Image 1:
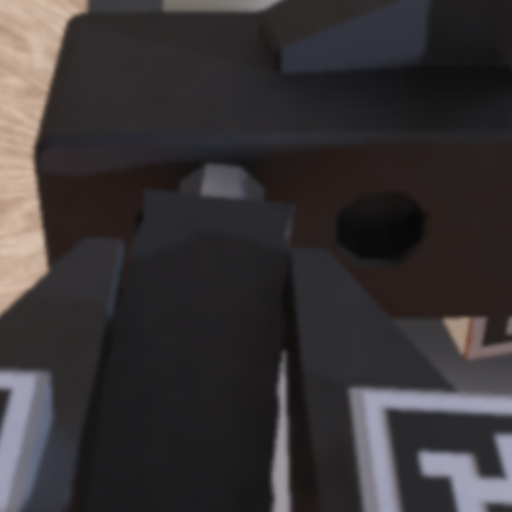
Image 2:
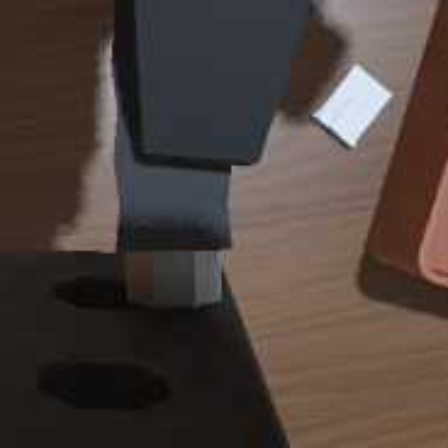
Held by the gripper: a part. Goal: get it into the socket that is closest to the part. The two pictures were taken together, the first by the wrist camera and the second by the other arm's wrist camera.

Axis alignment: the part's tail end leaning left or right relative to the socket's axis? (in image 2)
left
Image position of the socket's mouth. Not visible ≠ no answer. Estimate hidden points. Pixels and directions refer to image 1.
(180, 231)
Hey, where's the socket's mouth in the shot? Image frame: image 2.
(107, 292)
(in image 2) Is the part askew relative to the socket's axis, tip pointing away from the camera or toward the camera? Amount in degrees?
toward, 6°
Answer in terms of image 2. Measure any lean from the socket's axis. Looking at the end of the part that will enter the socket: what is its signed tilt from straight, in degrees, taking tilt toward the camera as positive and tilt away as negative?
6°
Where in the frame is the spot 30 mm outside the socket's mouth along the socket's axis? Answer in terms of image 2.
(117, 30)
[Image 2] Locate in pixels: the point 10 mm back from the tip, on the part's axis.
(172, 208)
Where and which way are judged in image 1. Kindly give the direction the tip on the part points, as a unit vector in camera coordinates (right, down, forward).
[0.11, -0.57, 0.82]
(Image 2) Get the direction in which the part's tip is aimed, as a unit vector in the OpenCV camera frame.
[0.03, 0.98, 0.20]
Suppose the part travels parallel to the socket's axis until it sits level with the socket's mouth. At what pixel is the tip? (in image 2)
(173, 309)
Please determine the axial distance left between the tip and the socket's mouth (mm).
1.4 mm
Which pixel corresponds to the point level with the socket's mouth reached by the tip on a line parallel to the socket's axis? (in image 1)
(222, 187)
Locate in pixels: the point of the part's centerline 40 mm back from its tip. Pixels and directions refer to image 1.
(180, 479)
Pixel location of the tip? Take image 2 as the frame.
(173, 297)
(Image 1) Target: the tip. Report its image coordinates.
(222, 194)
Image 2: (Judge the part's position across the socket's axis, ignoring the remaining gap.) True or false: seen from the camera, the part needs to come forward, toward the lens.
False
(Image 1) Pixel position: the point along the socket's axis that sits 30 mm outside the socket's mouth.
(173, 417)
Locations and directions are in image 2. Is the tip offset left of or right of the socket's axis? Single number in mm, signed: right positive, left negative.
+7.6
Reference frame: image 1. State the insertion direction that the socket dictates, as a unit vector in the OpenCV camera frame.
[0.01, -0.52, 0.86]
